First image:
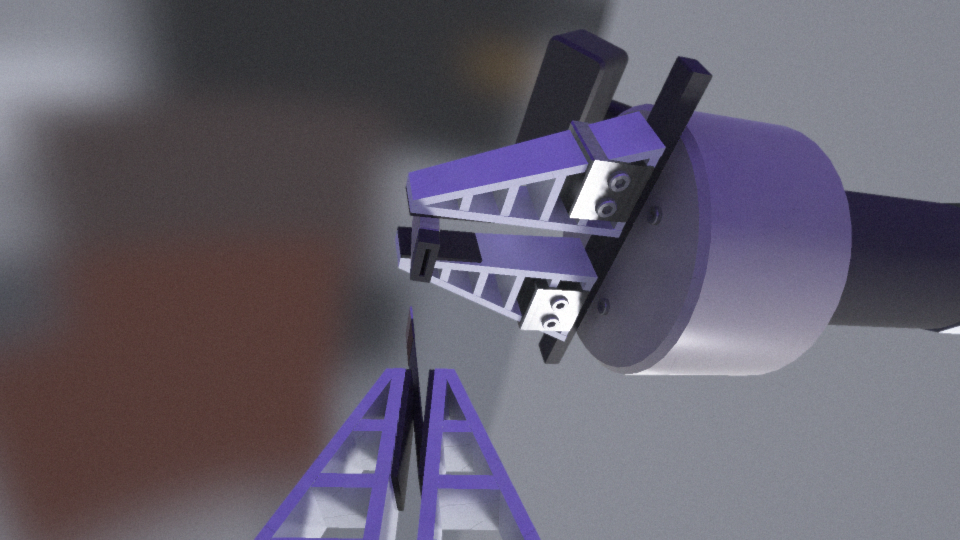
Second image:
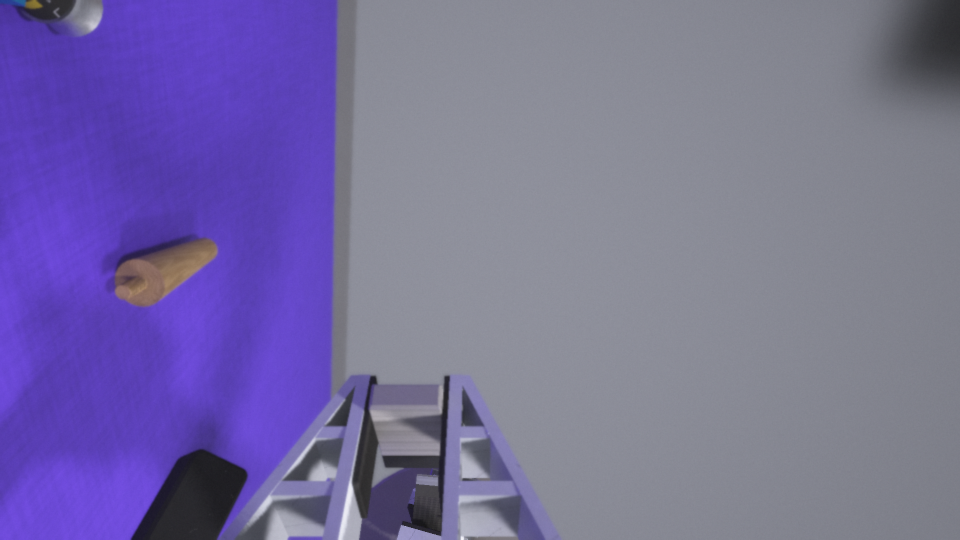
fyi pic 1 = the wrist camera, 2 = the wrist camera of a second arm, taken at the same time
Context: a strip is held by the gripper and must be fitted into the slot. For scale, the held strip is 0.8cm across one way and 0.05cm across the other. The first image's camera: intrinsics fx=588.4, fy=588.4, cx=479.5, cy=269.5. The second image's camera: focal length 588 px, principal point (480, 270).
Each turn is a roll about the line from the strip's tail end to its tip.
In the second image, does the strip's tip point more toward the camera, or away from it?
toward
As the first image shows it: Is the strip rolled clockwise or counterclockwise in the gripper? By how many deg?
11 degrees clockwise
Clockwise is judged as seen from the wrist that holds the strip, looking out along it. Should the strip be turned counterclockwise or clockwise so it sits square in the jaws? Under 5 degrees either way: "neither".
counterclockwise
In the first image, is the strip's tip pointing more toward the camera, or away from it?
away
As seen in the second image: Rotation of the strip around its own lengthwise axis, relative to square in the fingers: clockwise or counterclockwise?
counterclockwise
